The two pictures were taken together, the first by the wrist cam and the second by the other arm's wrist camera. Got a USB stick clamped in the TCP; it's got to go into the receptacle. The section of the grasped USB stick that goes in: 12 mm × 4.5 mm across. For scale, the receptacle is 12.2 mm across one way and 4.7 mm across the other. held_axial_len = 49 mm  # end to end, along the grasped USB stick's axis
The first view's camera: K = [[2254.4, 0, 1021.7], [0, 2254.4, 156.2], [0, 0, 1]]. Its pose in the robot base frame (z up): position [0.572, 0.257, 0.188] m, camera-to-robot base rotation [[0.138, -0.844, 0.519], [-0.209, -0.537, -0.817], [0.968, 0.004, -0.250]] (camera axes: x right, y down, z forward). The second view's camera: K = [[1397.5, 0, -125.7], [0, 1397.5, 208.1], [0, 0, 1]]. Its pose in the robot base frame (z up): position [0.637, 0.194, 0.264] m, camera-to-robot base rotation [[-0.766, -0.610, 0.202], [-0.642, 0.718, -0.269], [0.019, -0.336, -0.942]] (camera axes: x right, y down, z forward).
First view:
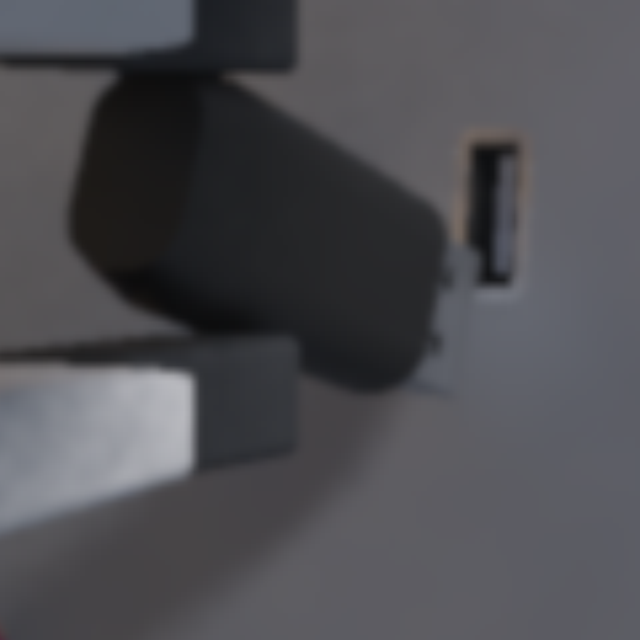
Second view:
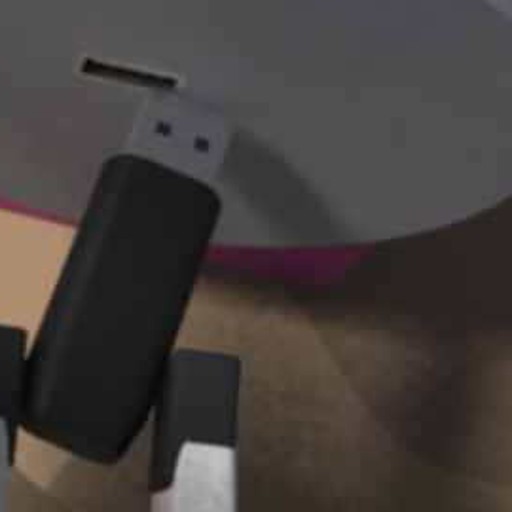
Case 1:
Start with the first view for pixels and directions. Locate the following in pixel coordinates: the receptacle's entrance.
(491,214)
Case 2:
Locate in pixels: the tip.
(443,323)
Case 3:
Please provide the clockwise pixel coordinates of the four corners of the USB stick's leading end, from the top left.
(431,250), (482,255), (456,397), (405,393)
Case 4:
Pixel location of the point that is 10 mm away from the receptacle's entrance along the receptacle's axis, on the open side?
(431,202)
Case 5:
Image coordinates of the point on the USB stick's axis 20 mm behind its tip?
(338,270)
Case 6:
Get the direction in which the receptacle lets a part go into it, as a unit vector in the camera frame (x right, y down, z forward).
[0.25, 0.12, 0.96]
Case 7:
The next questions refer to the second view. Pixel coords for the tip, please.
(190,109)
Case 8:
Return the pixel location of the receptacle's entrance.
(128,75)
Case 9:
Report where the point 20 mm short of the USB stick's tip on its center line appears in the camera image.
(143,235)
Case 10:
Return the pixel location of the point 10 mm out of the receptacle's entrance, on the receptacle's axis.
(114,143)
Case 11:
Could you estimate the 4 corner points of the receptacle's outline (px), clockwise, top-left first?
(85,56), (178,78), (170,94), (80,72)
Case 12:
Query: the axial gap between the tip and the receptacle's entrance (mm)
1.2
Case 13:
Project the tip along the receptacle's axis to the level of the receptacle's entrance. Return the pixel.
(192,101)
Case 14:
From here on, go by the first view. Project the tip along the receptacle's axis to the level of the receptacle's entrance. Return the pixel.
(451,324)
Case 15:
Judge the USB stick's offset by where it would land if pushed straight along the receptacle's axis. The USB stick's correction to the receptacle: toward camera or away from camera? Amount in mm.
Toward camera, 2.0 mm.
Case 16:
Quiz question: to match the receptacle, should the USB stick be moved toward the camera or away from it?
Toward it
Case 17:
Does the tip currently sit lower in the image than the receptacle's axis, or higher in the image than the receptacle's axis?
Lower
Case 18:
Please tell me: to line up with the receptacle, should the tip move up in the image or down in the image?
Up
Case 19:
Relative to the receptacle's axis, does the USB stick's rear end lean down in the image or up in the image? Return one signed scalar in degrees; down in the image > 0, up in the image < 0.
-9
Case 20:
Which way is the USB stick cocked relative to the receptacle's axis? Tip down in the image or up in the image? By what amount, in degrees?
9 deg down
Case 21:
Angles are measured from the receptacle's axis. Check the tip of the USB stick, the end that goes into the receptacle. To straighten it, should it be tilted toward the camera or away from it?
Toward the camera
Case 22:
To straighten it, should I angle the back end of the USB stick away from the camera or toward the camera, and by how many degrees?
Away from the camera, 5 degrees
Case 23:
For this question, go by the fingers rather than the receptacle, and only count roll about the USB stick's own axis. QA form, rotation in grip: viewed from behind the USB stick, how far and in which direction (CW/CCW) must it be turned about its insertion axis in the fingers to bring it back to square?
4° CCW
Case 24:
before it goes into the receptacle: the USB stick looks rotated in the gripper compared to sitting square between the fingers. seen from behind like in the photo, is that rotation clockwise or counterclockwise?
clockwise
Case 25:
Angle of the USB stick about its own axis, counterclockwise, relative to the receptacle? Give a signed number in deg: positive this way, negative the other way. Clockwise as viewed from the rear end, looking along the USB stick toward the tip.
-3
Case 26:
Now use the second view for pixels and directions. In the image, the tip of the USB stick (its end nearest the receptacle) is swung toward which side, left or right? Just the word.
right
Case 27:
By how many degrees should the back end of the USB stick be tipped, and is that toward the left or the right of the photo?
8°, toward the right.
